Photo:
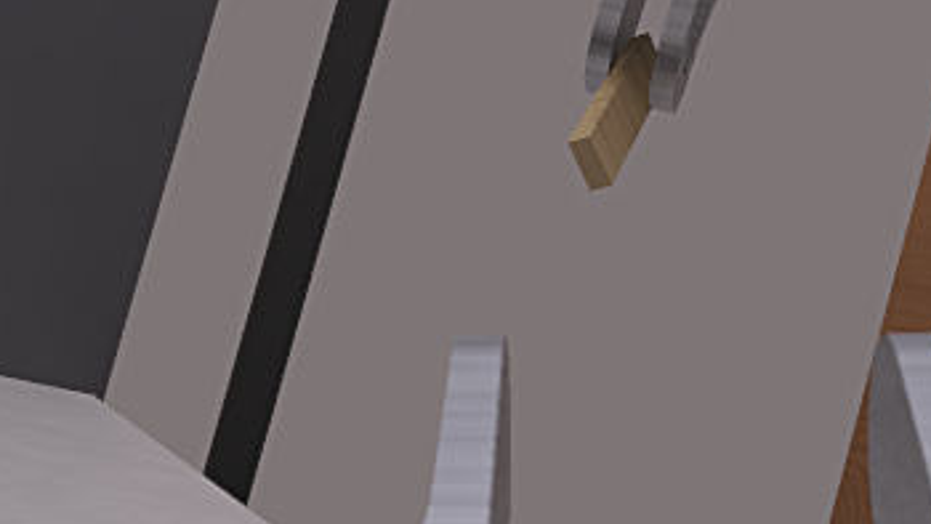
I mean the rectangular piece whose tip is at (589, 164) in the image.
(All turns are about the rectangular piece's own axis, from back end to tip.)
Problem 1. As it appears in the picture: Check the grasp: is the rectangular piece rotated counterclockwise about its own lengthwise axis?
Yes
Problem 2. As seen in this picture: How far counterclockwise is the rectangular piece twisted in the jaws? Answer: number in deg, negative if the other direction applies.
32
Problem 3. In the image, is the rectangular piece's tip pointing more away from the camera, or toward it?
Toward
